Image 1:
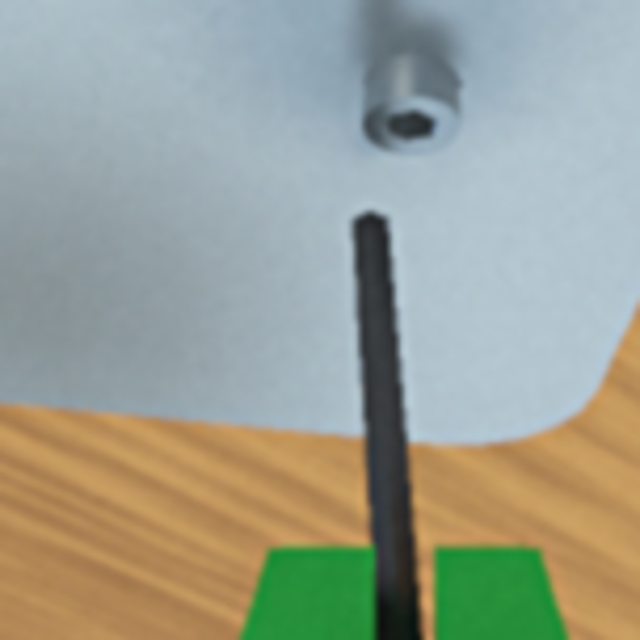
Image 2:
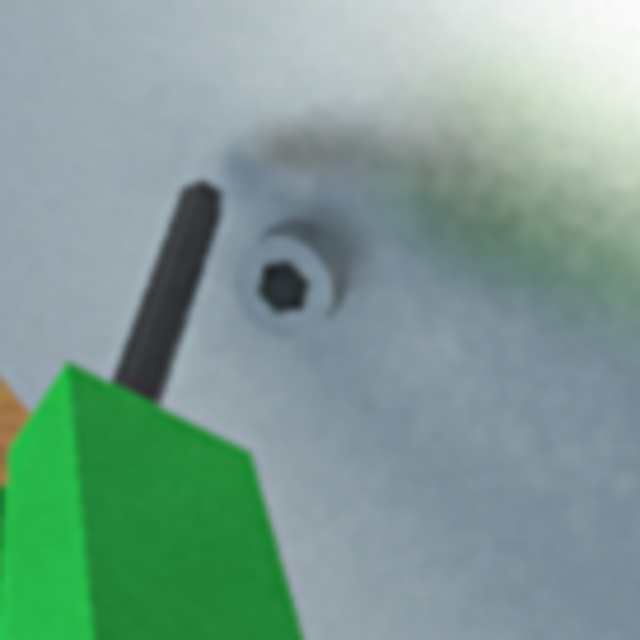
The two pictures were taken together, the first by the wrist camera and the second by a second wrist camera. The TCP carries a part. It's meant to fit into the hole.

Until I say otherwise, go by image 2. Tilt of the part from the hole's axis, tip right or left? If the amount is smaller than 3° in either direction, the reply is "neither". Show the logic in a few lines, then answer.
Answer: Tip at (202,199)
20 mm back along its center line: (149,355)
If it were straight, that would be at (87,284)
The difference has a component of 57.2 px right
At about 15.4 px/mm, that's 57.2 / 15.4 = 3.7 mm
Its rear end leans asin(3.7 / 20) = 11° that way, so its tip points left
Final answer: Left
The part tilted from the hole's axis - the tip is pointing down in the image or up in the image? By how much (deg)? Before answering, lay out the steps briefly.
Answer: Tip at (202,199)
20 mm back along its center line: (149,355)
If it were straight, that would be at (87,284)
The difference has a component of 67.5 px down in the image
At about 16.26 px/mm, that's 67.5 / 16.26 = 4.2 mm
Its rear end leans asin(4.2 / 20) = 12° that way, so its tip points up in the image
Final answer: 12° up
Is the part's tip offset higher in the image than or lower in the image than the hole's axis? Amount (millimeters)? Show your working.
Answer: Tip at (202,199), hole at (282,287)
Gap along the axis ≈ 3.6 mm
Pushed straight in, it lands at (220,186)
Its miss has a component of 93.8 px up in the image
Scale that way ≈ 14.01 px/mm
Offset = 93.8 / 14.01 = 6.7 mm
Final answer: 6.7 mm higher
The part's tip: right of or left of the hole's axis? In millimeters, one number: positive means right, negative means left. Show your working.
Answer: Tip at (202,199), hole at (282,287)
Gap along the axis ≈ 3.6 mm
Pushed straight in, it lands at (220,186)
Its miss has a component of 62.6 px left
Scale that way ≈ 13.57 px/mm
Offset = 62.6 / 13.57 = 4.6 mm
Final answer: -4.6
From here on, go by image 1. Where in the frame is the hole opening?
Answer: (411,126)
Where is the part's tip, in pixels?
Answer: (370,225)
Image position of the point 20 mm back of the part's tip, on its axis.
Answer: (384,424)
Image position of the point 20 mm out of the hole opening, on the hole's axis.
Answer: (409,370)
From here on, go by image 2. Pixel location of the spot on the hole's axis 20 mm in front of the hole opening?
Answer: (179,384)
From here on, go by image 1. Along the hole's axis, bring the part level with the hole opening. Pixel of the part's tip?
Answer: (371,185)
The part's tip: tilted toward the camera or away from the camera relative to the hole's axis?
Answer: Away
